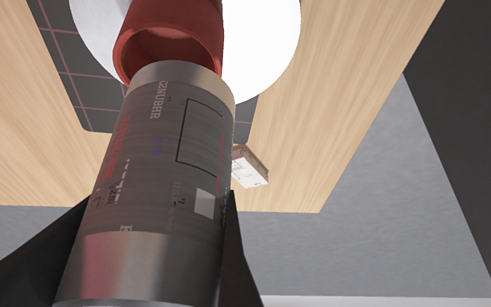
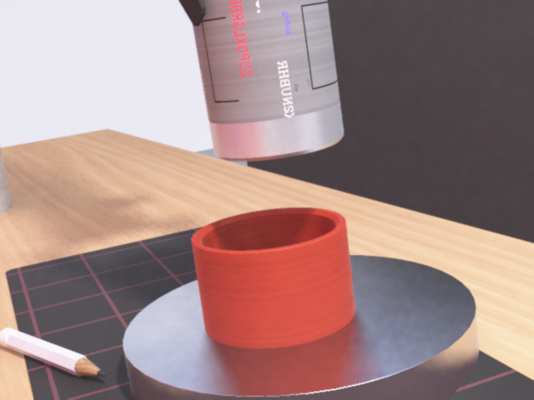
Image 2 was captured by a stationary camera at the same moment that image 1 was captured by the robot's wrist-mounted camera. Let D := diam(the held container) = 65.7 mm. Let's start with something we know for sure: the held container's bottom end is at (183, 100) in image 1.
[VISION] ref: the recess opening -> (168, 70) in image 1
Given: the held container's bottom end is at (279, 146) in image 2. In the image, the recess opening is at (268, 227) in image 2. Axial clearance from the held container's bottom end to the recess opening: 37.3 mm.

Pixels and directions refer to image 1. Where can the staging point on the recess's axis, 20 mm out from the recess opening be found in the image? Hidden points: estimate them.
(164, 90)
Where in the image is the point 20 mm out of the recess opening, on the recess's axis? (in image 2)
(263, 188)
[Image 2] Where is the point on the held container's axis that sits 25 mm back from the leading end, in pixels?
(272, 97)
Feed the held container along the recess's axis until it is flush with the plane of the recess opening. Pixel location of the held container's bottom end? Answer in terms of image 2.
(287, 217)
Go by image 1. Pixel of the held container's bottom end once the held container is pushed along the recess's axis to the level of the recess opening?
(189, 62)
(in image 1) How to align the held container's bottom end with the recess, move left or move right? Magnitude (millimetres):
Left, 13.1 mm
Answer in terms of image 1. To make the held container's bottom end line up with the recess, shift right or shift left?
Left
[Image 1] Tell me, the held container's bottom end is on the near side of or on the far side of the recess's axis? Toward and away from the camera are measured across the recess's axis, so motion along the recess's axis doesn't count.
Near side
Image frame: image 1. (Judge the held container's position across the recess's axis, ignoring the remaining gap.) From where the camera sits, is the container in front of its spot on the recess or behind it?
in front
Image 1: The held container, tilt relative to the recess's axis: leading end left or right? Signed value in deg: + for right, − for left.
1
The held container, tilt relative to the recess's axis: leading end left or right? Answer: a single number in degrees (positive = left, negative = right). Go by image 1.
-1
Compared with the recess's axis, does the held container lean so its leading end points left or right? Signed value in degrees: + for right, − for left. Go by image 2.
1
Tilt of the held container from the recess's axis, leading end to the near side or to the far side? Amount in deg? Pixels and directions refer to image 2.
Far side, 1 deg
